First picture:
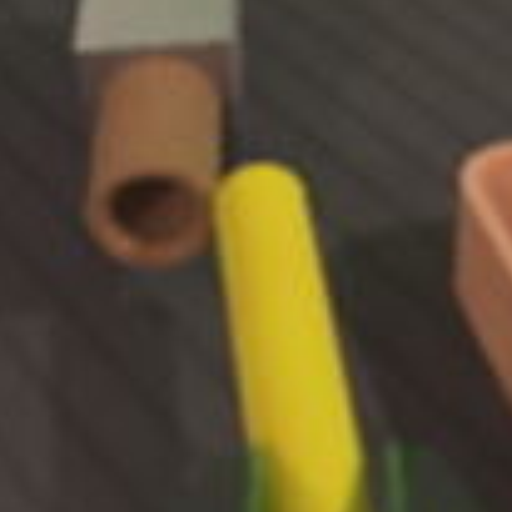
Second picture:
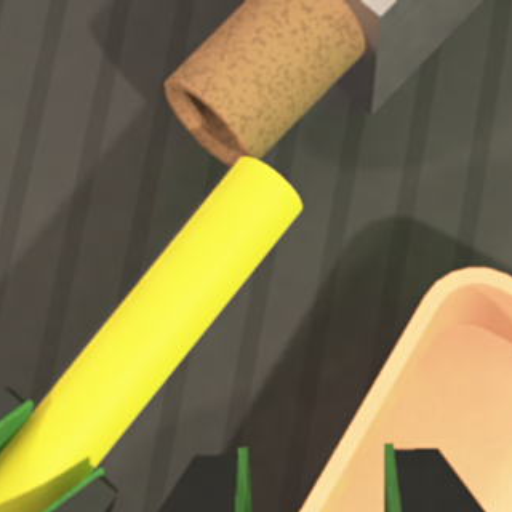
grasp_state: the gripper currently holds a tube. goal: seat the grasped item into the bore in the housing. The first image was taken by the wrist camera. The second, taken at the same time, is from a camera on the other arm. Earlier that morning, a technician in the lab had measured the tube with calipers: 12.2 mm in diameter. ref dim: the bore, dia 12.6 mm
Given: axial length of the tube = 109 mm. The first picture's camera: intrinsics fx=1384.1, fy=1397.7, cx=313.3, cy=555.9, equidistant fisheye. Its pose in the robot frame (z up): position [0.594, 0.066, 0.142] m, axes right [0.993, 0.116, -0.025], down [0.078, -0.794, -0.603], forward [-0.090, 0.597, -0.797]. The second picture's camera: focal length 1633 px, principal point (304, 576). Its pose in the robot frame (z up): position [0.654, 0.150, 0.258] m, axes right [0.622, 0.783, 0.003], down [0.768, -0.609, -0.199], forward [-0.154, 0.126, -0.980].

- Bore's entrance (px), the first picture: (152, 218)
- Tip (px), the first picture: (258, 201)
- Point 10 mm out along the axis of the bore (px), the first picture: (150, 265)
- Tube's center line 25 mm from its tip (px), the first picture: (281, 325)
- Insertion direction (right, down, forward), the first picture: [-0.05, -0.80, 0.60]
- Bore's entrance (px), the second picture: (206, 126)
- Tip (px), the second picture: (270, 185)
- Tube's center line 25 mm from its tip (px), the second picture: (171, 307)
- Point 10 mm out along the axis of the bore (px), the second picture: (163, 170)
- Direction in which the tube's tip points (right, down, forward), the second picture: [0.60, -0.78, 0.16]
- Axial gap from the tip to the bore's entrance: 2 mm
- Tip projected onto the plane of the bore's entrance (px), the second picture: (277, 178)
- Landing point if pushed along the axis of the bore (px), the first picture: (258, 194)

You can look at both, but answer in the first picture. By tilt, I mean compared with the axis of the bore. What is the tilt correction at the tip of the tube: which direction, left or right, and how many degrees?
Right, 5°

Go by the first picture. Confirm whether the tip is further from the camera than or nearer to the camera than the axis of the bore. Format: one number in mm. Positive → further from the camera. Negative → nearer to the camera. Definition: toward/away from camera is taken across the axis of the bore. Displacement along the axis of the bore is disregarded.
-4

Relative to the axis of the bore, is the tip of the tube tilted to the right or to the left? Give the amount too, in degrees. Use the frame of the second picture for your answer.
Left, 5°

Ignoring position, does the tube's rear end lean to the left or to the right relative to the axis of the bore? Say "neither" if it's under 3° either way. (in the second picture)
Right
